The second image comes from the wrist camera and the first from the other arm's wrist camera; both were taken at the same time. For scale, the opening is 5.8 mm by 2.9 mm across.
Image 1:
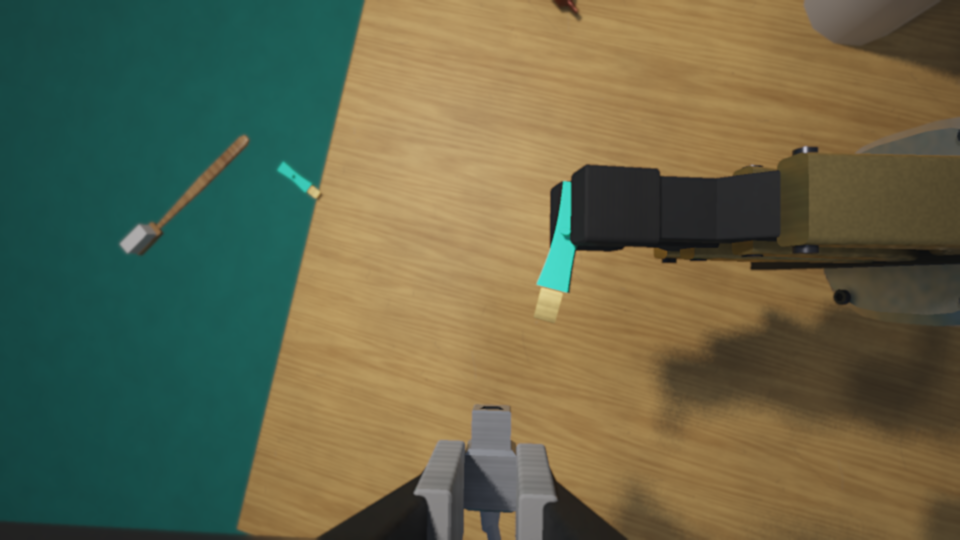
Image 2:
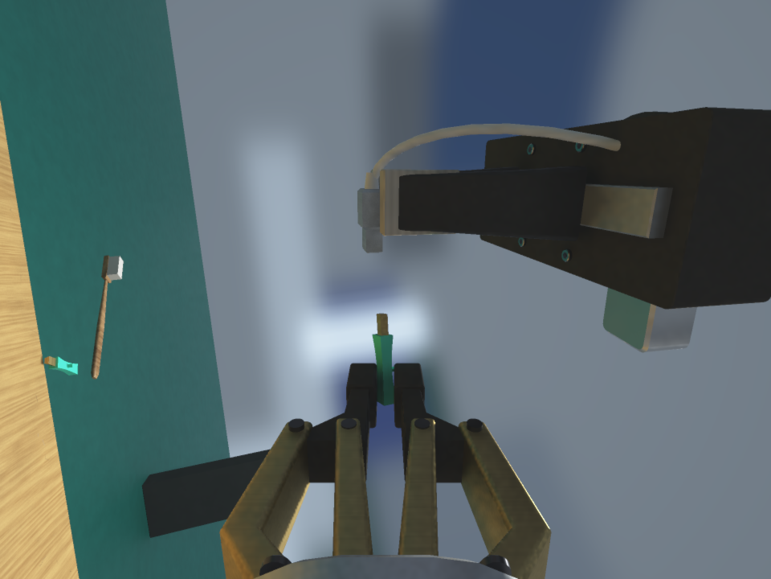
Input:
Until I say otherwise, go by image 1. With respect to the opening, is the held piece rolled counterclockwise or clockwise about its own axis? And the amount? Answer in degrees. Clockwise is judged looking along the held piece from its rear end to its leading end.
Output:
clockwise, 15°
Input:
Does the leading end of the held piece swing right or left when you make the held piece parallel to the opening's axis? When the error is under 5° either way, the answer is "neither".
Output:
right
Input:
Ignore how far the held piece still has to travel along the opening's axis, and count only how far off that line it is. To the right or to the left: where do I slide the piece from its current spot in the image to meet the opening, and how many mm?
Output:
To the left, 12.8 mm
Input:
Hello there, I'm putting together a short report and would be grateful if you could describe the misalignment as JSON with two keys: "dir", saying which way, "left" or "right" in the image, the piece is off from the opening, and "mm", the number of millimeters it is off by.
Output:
{"dir": "right", "mm": 12.8}
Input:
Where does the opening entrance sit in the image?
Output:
(492, 407)
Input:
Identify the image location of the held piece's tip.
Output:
(544, 320)
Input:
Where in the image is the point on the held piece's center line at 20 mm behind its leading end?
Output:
(565, 242)
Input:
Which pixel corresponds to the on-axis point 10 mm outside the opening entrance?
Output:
(492, 367)
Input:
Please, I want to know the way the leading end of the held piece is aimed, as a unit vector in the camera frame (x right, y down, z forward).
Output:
[-0.26, 0.97, -0.01]
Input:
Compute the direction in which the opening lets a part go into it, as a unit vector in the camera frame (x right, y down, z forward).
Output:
[-0.02, 1.00, -0.03]
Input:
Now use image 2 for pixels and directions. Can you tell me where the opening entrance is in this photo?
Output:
(372, 250)
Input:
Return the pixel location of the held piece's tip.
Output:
(381, 313)
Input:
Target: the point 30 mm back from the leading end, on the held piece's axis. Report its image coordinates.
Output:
(385, 390)
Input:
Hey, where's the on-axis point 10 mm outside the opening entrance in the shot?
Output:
(372, 275)
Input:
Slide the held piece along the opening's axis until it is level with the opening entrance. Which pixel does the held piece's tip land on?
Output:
(381, 257)
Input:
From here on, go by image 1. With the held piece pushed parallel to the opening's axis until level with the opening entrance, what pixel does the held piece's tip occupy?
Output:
(543, 410)
